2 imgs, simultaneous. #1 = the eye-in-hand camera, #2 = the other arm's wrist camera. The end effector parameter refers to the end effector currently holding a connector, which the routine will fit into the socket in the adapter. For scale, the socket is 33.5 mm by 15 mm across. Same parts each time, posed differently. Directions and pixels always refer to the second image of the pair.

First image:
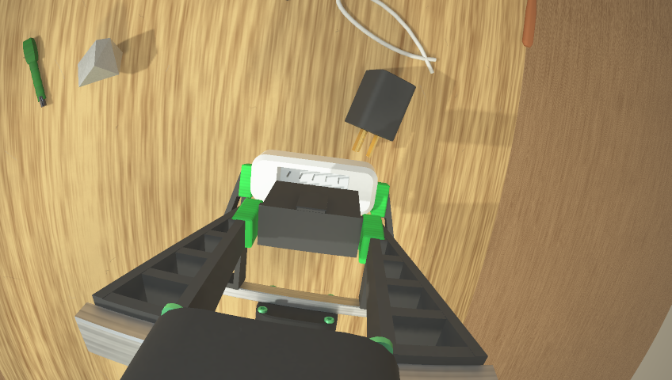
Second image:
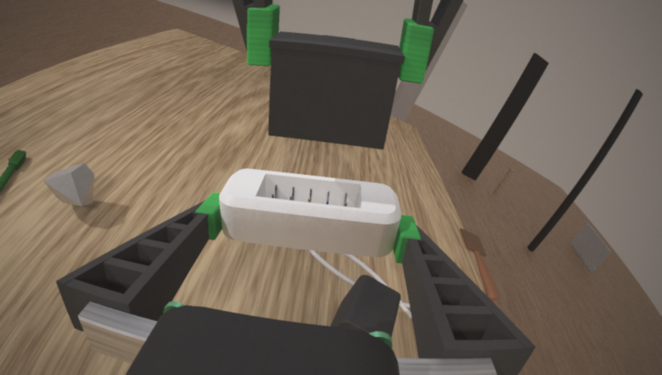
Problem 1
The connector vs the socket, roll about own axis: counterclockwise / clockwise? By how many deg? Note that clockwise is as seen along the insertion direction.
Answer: 0°
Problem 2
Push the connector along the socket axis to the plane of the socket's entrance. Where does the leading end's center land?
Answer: [321, 191]
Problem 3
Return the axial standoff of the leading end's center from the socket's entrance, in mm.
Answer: 21.0 mm

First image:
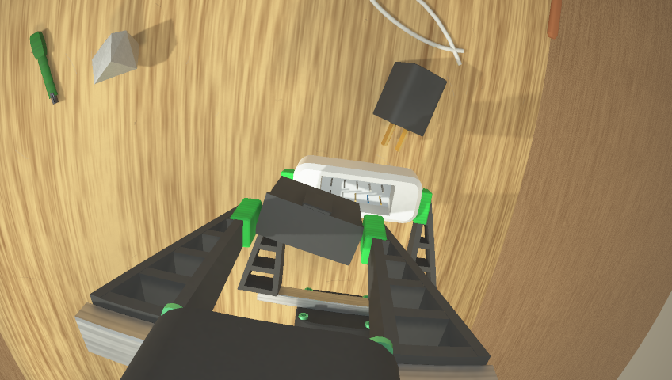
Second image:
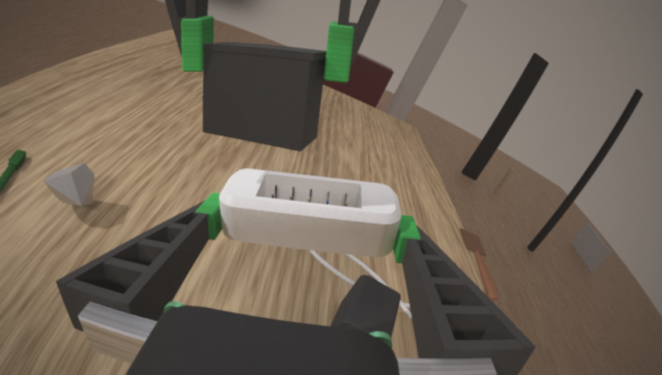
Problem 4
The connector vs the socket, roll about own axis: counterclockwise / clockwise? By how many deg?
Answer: clockwise, 13°
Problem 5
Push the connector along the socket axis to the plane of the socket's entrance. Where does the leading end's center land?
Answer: [259, 183]
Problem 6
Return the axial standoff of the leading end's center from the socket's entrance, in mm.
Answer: 17.4 mm

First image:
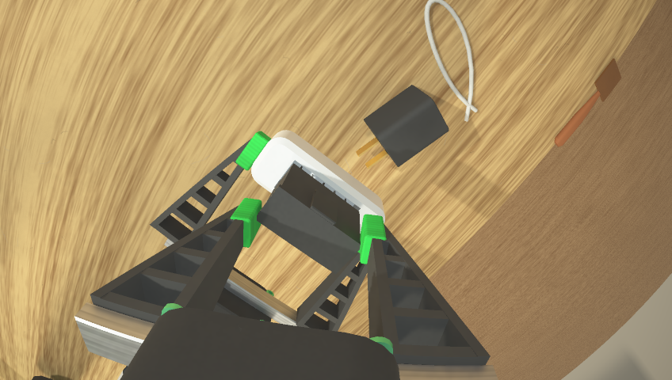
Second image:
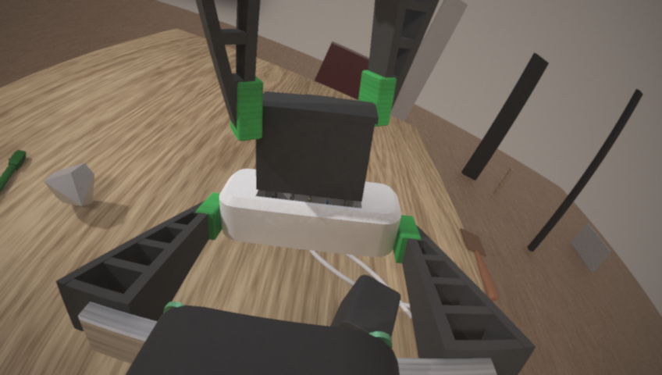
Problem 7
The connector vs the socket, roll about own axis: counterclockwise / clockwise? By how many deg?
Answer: 0°
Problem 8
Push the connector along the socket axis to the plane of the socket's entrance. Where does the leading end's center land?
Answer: [310, 190]
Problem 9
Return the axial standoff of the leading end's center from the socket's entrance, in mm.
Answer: 2.2 mm

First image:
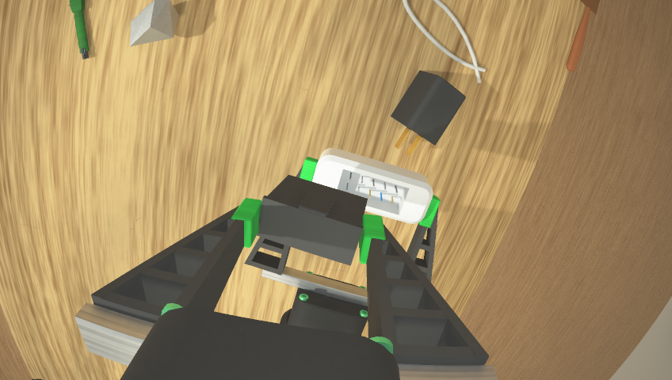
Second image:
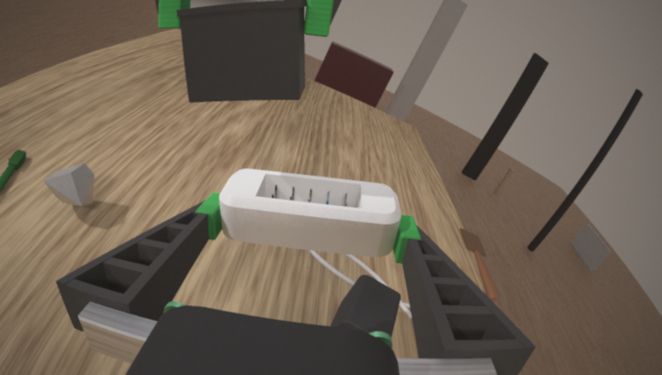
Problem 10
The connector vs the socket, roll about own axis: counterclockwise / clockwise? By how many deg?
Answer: counterclockwise, 1°
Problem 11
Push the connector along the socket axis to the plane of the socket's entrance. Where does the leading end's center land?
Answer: [248, 180]
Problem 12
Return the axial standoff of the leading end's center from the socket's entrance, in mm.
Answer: 30.1 mm

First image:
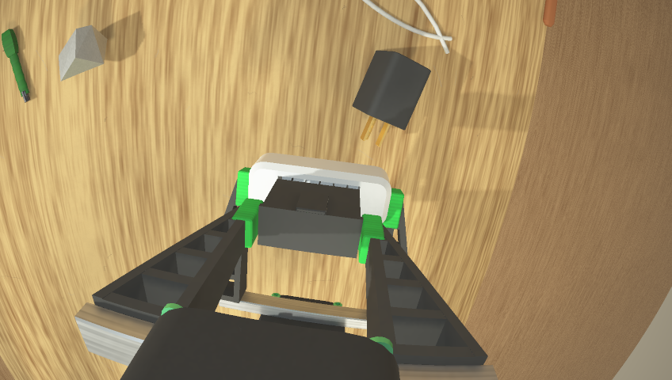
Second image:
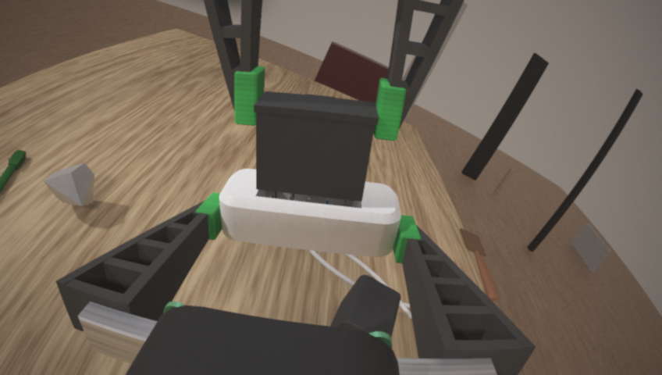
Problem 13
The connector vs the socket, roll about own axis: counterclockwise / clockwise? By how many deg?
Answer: 0°
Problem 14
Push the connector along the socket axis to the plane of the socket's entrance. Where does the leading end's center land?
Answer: [310, 190]
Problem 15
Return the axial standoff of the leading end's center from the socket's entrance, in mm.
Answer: 2.2 mm

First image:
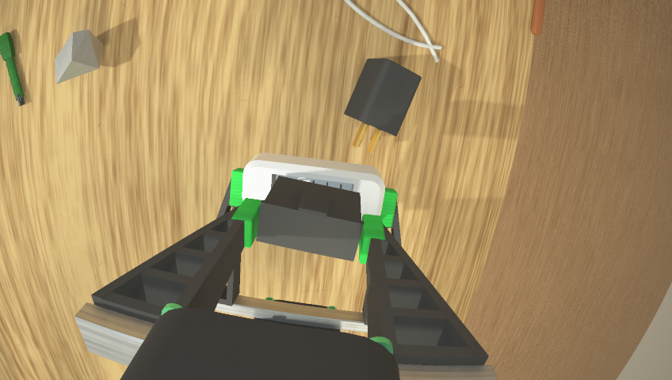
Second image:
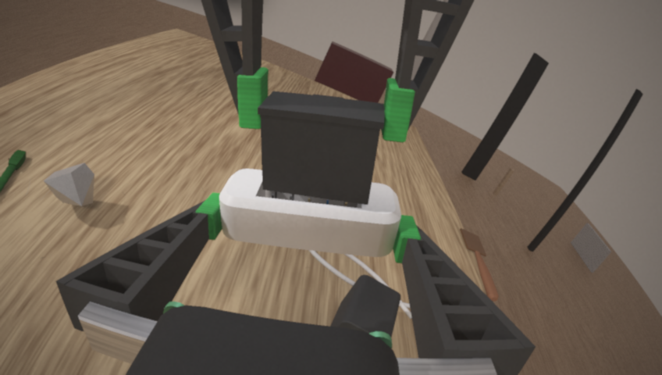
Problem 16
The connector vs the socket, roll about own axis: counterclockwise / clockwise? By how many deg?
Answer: clockwise, 5°
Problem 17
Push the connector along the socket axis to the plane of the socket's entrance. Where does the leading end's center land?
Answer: [317, 191]
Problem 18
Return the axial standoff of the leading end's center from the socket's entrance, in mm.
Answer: 2.5 mm
